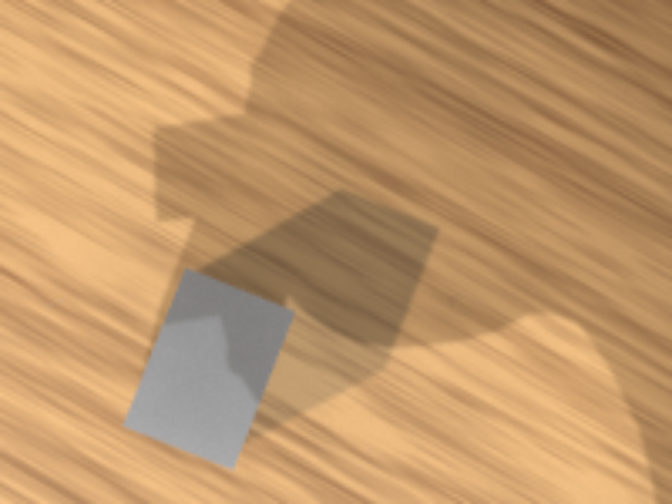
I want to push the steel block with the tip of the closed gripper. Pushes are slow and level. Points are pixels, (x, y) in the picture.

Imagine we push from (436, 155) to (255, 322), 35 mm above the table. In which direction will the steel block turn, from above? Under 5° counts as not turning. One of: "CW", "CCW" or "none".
none
